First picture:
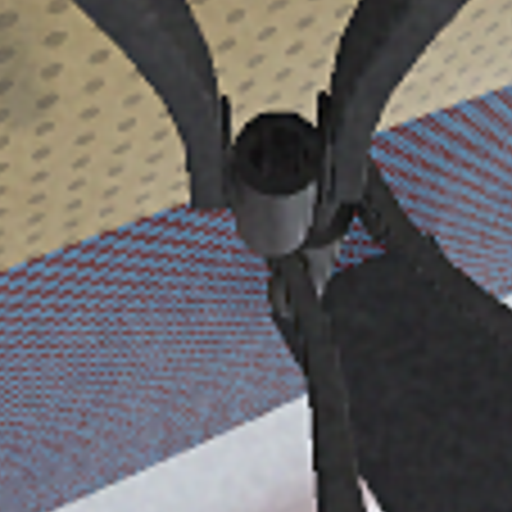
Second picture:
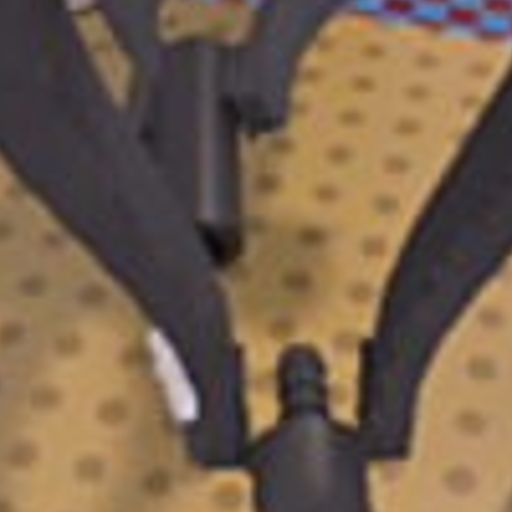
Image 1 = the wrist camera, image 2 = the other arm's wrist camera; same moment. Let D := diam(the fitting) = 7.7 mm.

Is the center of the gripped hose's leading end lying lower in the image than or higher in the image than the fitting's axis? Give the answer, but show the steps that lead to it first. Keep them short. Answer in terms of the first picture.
Leading end at (271, 221), fitting at (320, 194)
Gap along the axis ≈ 16.3 mm
Pushed straight on, it lands at (269, 241)
Its miss has a component of 47.5 px down in the image
Scale that way ≈ 5.01 px/mm
Offset = 47.5 / 5.01 = 9.5 mm
Answer: Lower
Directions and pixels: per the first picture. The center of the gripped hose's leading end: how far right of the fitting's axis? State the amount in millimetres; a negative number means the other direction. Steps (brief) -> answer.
Leading end at (271, 221), fitting at (320, 194)
Gap along the axis ≈ 16.3 mm
Pushed straight on, it lands at (269, 241)
Its miss has a component of 50.8 px left
Scale that way ≈ 5.15 px/mm
Offset = 50.8 / 5.15 = 9.9 mm
Answer: -9.9
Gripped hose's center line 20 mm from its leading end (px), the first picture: (275, 189)
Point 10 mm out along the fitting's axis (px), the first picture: (324, 180)
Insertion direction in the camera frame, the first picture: [-0.07, 0.24, 0.97]
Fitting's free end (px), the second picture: (299, 353)
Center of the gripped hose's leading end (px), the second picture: (200, 249)
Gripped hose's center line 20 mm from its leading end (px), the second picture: (198, 146)
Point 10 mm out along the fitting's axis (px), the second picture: (294, 294)
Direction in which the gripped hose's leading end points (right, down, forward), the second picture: [0.09, 0.89, -0.45]
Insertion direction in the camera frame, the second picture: [0.09, 0.89, -0.44]
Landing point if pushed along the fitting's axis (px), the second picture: (203, 345)
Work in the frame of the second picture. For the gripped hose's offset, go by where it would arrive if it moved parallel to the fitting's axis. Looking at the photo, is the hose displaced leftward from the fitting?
Yes
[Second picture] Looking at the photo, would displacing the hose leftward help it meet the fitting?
No
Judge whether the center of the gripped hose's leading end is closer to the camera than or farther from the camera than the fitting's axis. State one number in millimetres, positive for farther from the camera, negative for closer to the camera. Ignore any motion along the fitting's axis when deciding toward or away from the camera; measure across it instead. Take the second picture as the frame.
-3.7
